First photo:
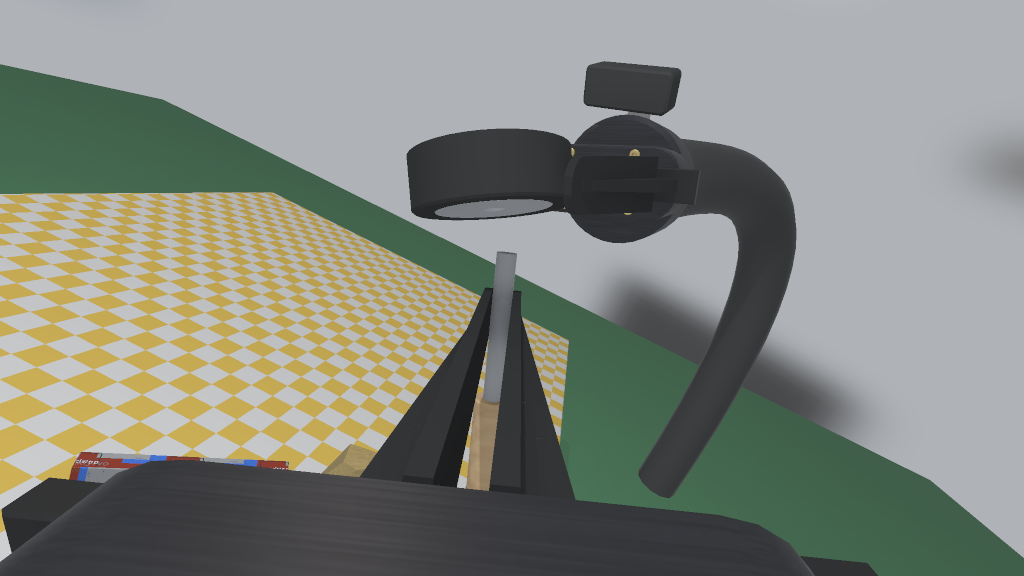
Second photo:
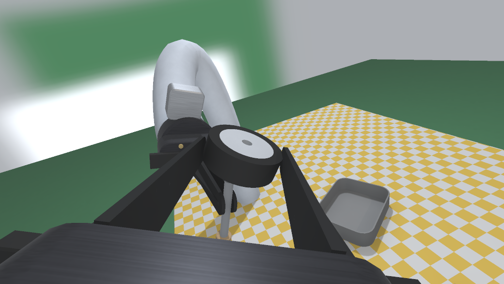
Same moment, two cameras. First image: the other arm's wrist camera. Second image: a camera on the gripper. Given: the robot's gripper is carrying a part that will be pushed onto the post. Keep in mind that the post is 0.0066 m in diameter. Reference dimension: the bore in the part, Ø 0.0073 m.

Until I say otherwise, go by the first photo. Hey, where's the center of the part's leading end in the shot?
(493, 209)
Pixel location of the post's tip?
(506, 252)
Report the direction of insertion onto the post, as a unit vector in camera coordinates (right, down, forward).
[-0.10, 0.98, 0.18]
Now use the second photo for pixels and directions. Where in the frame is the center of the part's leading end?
(238, 164)
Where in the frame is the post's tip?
(229, 180)
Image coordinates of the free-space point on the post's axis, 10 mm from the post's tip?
(230, 168)
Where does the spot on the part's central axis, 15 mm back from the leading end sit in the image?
(245, 145)
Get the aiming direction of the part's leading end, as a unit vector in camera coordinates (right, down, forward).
[-0.34, 0.86, 0.39]
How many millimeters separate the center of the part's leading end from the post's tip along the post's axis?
13.2 mm
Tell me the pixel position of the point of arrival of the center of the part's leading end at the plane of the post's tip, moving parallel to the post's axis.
(237, 180)
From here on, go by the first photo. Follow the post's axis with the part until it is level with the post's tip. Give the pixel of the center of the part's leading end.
(490, 250)
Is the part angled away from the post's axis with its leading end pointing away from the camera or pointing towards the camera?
towards
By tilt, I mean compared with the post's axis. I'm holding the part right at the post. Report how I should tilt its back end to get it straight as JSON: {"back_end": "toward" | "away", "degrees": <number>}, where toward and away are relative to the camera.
{"back_end": "toward", "degrees": 8}
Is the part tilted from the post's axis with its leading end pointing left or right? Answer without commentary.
right
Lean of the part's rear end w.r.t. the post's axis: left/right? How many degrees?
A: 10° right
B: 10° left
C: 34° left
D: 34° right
B
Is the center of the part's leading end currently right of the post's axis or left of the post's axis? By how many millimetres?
left, 5.5 mm
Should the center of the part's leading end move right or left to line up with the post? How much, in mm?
right, 5.5 mm
